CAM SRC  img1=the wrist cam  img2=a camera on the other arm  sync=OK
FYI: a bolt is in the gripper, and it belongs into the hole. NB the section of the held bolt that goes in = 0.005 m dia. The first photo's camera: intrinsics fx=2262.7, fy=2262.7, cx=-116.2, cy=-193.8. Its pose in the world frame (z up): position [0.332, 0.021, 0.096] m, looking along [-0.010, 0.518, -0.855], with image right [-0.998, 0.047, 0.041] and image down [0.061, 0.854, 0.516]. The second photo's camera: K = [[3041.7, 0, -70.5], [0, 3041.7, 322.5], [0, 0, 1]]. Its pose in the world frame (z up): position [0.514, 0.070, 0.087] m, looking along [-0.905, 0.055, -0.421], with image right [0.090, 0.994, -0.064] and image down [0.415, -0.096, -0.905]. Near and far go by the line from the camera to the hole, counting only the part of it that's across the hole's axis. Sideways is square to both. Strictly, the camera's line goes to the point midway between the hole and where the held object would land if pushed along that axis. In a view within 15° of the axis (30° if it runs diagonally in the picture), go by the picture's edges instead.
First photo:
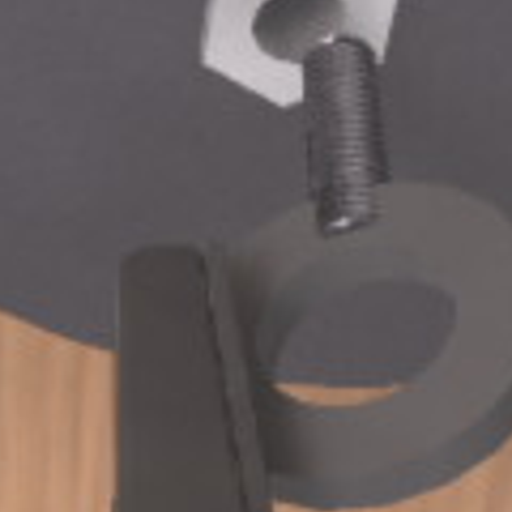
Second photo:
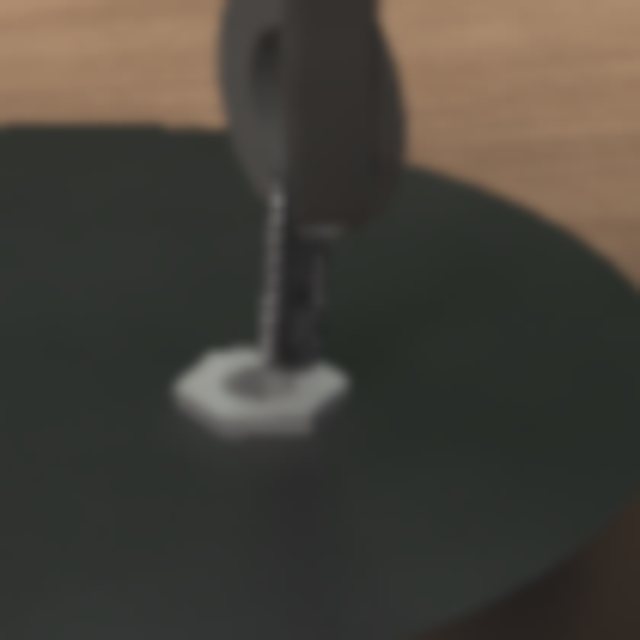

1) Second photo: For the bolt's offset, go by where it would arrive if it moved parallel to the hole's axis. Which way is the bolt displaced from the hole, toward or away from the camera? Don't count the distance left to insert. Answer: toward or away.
away
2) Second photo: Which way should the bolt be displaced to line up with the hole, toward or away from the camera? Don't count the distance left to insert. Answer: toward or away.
toward
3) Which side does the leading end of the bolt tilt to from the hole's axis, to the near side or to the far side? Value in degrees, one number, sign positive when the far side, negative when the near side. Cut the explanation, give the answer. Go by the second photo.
8
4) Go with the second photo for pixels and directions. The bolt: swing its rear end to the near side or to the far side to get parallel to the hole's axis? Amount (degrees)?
far side, 8 degrees
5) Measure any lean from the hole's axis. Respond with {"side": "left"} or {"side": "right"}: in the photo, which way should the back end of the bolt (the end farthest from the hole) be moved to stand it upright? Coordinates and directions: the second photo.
{"side": "left"}
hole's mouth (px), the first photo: (300, 24)
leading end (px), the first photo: (339, 62)
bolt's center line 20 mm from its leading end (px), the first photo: (359, 292)
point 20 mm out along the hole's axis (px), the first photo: (371, 238)
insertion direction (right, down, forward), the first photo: [-0.04, -0.52, 0.86]
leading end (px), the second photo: (289, 359)
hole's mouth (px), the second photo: (260, 382)
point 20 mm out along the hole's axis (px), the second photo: (255, 143)
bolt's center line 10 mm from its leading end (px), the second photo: (298, 251)
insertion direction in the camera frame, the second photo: [0.06, 0.90, 0.42]
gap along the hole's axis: 0.5 mm
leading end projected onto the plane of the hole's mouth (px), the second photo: (289, 365)
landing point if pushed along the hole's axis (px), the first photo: (338, 57)
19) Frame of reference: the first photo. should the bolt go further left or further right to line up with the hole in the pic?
further left
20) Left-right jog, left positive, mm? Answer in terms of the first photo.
1.6 mm
